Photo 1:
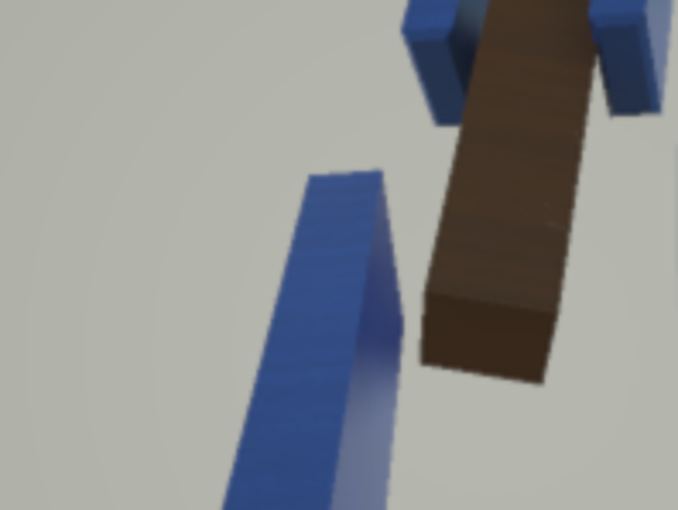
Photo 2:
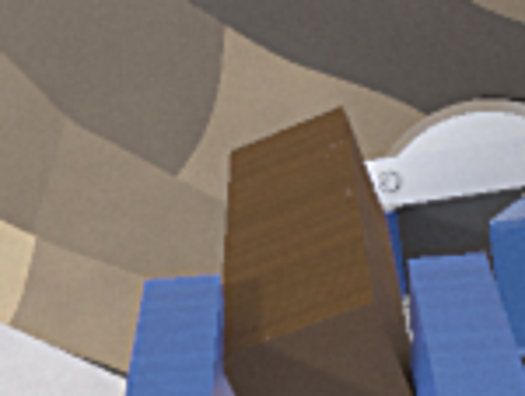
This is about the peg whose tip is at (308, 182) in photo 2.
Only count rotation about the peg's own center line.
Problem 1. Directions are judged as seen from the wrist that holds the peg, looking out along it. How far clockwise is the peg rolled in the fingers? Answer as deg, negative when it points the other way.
-18

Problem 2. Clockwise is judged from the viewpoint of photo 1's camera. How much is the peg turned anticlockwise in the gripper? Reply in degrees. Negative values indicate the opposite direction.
-18

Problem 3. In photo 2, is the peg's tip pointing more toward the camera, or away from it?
away

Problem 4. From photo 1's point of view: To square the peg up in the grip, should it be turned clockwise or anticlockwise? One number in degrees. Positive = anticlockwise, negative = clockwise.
18
